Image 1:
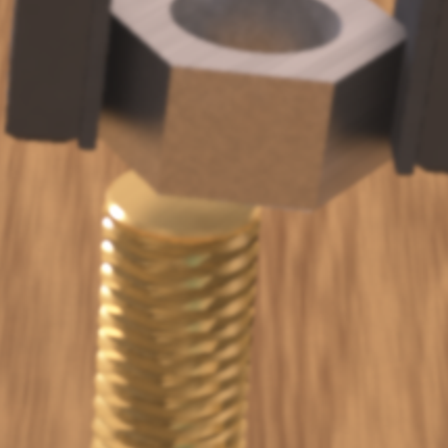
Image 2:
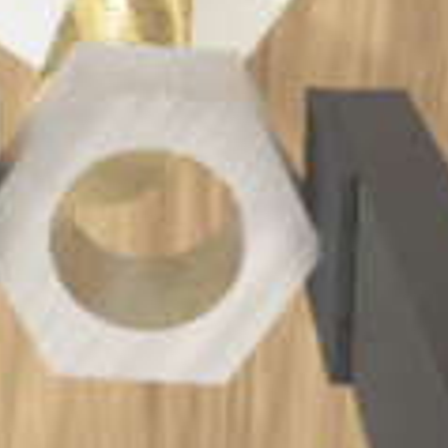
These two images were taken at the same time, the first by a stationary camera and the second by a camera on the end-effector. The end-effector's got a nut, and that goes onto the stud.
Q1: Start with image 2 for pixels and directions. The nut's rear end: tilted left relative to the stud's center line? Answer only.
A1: No
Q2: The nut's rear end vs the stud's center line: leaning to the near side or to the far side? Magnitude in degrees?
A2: Near side, 2 deg
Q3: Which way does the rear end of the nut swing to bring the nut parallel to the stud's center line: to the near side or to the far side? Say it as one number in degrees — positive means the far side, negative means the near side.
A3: +2
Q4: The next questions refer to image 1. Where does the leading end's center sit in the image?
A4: [238, 144]
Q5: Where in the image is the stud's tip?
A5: [183, 196]
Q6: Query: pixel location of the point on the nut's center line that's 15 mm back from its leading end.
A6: [253, 32]
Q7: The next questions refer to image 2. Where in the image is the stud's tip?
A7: [101, 137]
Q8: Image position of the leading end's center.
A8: [148, 177]
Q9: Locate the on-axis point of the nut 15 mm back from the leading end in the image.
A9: [148, 232]
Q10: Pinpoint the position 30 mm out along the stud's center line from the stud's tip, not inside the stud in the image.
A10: [74, 250]
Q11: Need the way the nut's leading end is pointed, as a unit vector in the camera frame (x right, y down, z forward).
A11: [0.00, -0.22, 0.98]
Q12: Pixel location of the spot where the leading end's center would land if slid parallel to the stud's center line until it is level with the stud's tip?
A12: [151, 149]
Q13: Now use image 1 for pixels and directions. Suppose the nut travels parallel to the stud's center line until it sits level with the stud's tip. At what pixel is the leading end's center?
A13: [234, 203]
